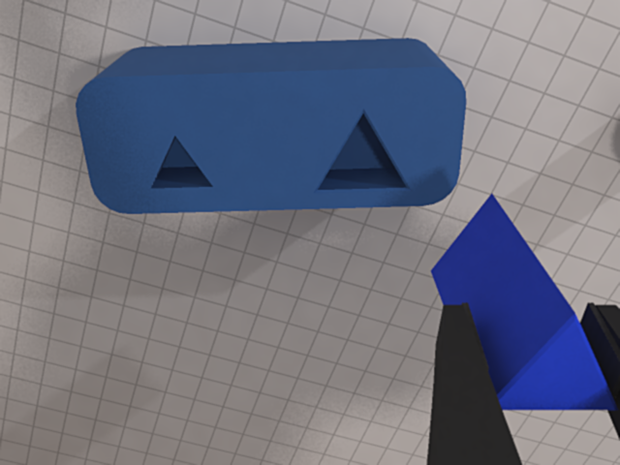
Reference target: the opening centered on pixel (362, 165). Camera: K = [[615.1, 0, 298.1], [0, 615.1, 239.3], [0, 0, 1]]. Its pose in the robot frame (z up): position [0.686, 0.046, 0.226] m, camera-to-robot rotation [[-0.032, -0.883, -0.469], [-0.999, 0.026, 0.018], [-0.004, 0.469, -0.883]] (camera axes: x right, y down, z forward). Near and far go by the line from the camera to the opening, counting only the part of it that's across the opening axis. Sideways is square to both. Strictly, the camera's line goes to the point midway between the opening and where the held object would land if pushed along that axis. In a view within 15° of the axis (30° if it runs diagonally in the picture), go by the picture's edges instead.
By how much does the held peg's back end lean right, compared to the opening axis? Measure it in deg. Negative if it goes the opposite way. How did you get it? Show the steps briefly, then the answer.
Tip at (482, 244)
50 mm back along its center line: (546, 359)
If it were straight, that would be at (545, 359)
The difference has a component of 1.1 px right
At about 5.02 px/mm, that's 1.1 / 5.02 = 0.2 mm
Its back end leans asin(0.2 / 50) = 0° that way
So: 0
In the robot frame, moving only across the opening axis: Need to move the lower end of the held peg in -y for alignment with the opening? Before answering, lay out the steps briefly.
Move right ≈ -23.5 mm, along [0.39, -0.92, 0.00]
Move away from the camera ≈ -24.5 mm, along [-0.92, -0.39, 0.00]
y: -23.5 × -0.92 + -24.5 × -0.39 = 31.2 mm
So: no
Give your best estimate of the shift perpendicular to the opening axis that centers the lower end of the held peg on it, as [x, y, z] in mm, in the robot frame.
[13.4, 31.2, 0.0]
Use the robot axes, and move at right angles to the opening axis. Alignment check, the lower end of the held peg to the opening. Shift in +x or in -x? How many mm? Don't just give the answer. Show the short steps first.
Move right ≈ -23.5 mm, along [0.39, -0.92, 0.00]
Move away from the camera ≈ -24.5 mm, along [-0.92, -0.39, 0.00]
x: -23.5 × 0.39 + -24.5 × -0.92 = 13.4 mm
So: +x, 13.4 mm
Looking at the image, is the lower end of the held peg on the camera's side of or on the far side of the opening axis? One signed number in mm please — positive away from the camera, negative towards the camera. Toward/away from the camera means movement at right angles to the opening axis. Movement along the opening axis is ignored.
+24.5
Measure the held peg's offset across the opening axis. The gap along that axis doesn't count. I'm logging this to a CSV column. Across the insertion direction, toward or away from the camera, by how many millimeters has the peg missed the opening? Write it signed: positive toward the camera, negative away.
-24.5
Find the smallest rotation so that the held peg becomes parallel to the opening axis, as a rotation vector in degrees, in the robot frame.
[0, 0, 0]
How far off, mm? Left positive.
-23.5 mm
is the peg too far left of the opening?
no
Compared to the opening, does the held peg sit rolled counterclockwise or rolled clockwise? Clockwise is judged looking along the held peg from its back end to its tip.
clockwise
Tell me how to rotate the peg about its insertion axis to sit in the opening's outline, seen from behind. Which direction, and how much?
Counterclockwise, 2 degrees
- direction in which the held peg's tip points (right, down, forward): [0.00, -0.47, 0.88]
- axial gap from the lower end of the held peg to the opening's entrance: 28.9 mm
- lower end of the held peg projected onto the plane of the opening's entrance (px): (459, 201)
